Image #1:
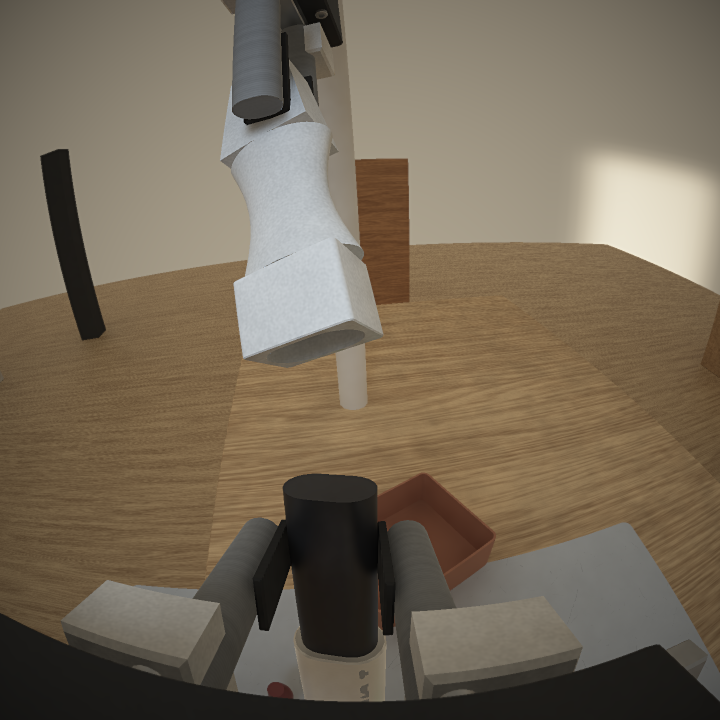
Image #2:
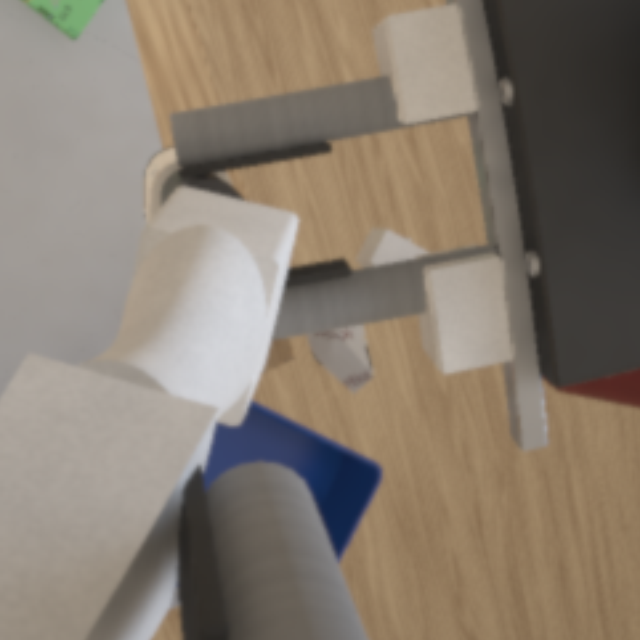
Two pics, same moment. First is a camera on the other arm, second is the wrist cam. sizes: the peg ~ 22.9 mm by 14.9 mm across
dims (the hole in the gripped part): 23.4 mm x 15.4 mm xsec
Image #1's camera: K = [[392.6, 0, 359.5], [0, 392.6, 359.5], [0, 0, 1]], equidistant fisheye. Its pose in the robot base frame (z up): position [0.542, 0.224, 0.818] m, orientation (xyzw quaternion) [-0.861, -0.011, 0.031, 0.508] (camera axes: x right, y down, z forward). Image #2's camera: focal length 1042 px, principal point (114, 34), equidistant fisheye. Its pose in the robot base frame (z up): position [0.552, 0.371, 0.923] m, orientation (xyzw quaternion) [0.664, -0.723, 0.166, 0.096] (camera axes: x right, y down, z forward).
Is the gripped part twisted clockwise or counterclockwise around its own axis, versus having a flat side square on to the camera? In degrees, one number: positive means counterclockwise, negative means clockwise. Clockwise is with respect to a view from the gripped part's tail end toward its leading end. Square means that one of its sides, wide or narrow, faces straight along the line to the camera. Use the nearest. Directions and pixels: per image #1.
-27

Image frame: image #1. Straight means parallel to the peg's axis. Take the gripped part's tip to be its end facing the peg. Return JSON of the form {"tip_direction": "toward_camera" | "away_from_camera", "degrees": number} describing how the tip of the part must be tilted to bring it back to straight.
{"tip_direction": "away_from_camera", "degrees": 21}

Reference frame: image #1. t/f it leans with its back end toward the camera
false

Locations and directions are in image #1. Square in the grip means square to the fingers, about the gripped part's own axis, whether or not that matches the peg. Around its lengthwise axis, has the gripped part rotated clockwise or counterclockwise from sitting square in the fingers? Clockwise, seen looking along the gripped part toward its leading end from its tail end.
Clockwise

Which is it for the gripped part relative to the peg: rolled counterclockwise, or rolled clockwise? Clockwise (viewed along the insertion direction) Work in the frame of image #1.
Clockwise

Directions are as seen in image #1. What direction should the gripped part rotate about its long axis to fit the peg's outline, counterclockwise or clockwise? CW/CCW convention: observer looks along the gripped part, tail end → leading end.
Counterclockwise

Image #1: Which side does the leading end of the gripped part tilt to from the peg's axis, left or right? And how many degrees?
Right, 9°

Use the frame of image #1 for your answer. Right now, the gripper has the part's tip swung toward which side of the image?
Right
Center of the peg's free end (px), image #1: (329, 487)
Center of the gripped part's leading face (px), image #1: (315, 347)
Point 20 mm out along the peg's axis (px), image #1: (325, 406)
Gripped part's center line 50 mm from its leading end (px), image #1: (283, 174)
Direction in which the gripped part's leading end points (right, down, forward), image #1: [0.22, 0.95, -0.21]
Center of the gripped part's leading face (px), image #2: (221, 278)
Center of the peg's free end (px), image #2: (209, 240)
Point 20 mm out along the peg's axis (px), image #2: (218, 254)
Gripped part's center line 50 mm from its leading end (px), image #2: (125, 449)
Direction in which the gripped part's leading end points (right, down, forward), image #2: [0.30, -0.17, 0.94]
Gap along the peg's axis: 33.1 mm
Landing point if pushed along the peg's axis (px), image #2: (205, 251)
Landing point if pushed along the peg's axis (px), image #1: (321, 485)
